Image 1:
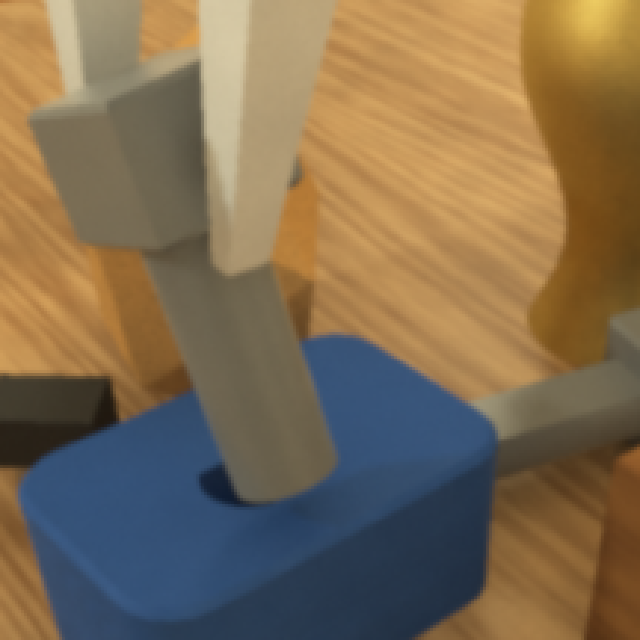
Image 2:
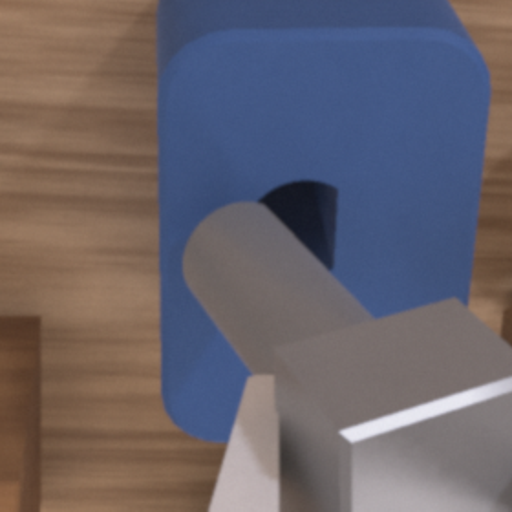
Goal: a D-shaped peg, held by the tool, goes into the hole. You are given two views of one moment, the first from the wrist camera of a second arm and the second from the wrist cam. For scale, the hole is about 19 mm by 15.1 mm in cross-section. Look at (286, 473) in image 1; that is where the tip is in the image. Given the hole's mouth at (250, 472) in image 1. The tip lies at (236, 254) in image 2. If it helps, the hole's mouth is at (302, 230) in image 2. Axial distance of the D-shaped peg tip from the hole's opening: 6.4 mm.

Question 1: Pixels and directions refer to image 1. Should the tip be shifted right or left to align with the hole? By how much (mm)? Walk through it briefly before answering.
Tip at (286, 473), hole at (250, 472)
Gap along the axis ≈ 6.4 mm
Pushed straight in, it lands at (289, 503)
Its miss has a component of 34.9 px right
Scale that way ≈ 5.74 px/mm
Offset = 34.9 / 5.74 = 6.1 mm
Final answer: Left, 6.1 mm

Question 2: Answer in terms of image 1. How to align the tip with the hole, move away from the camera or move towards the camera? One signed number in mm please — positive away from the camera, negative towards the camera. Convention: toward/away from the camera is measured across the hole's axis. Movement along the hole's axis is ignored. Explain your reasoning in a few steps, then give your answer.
Image 1: tip at (286, 473), hole at (250, 472)
Image 2: tip at (236, 254), hole at (302, 230)
Let g be the gap along the axis, d the offset away from image 1's camera, and s the offset to the right in image 1
s ≈ 6.1 mm
In image 1 it looks -0.7 mm out along the axis: 0.8 g + 0.6 d - 0.01 s = -0.7
In image 2 it looks -11.0 mm across the axis (right is positive): 0.71 d - 0.71 s = -11.0
Solving: g = 6.2 mm, d = -9.4 mm
Final answer: 9.4

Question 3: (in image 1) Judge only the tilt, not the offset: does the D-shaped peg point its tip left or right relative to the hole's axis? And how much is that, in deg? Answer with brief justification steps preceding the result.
Tip at (286, 473)
50 mm back along its center line: (173, 167)
If it were straight, that would be at (261, 175)
The difference has a component of 88.1 px left
At about 7.2 px/mm, that's 88.1 / 7.2 = 12.2 mm
Its back end leans asin(12.2 / 50) = 14° that way, so its tip points right
Final answer: Right, 14°

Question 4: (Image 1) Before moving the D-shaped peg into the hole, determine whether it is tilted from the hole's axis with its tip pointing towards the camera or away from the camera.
Towards

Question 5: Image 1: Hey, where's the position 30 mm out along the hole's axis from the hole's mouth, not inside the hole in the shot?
(233, 319)

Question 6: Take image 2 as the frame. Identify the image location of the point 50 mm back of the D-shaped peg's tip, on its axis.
(390, 436)

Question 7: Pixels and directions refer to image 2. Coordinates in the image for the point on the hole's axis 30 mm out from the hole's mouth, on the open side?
(326, 345)

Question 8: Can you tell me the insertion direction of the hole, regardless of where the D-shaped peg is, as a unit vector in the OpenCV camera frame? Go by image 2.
[-0.10, -0.39, 0.91]

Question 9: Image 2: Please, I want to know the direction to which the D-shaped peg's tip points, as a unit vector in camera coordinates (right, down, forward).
[-0.41, -0.28, 0.87]

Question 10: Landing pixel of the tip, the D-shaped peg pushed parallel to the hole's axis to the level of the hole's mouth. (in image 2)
(233, 232)

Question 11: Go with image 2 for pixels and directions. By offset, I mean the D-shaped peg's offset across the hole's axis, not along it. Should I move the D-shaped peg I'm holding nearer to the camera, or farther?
I should move it farther.

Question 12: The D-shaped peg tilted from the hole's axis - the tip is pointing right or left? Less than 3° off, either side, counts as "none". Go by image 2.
Left

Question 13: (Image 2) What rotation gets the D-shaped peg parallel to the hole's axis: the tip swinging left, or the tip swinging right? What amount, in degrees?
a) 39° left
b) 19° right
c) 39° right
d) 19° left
b
